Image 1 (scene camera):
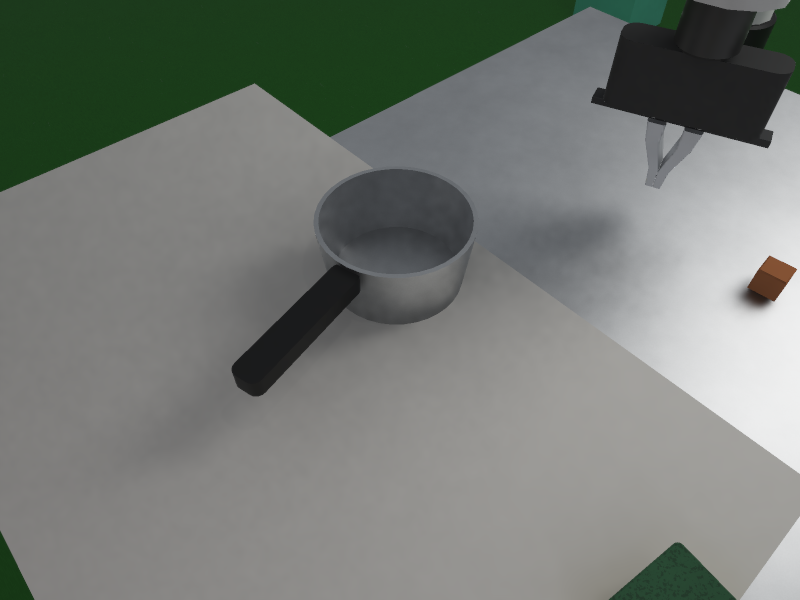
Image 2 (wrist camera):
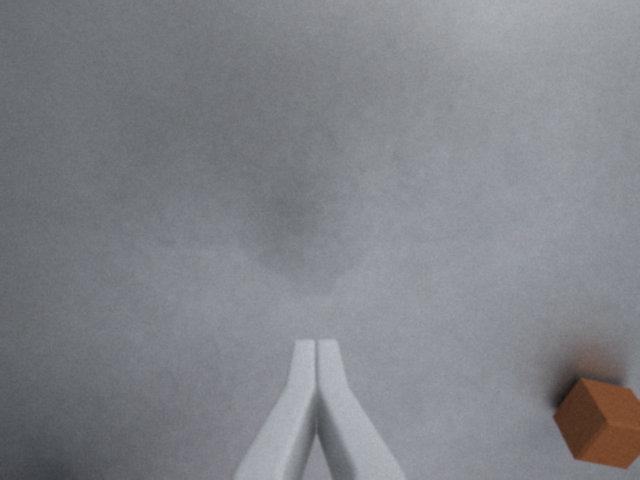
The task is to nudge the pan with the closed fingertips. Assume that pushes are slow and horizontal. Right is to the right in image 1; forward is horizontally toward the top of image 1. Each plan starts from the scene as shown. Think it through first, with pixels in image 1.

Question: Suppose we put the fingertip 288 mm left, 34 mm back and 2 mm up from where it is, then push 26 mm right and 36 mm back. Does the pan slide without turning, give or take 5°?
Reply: Center of mass: (390, 257)
Path: (308, 205) to (338, 236)
Looking along the push, its line passes 25 mm right of the center of mass.
Pushing on the right turns it counterclockwise.
Answer: No.

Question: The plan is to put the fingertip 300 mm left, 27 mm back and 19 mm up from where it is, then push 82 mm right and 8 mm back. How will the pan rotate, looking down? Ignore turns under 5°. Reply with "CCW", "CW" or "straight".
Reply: Center of mass: (390, 257)
Path: (291, 182) to (395, 189)
Looking along the push, its line passes 48 mm left of the center of mass.
Pushing on the left turns it clockwise.
Answer: CW

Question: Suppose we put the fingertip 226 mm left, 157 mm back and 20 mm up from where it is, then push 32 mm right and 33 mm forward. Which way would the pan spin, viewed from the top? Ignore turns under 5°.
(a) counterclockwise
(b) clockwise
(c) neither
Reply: Center of mass: (390, 257)
Path: (383, 308) to (429, 271)
Looking along the push, its line passes 48 mm right of the center of mass.
Pushing on the right turns it counterclockwise.
Answer: a
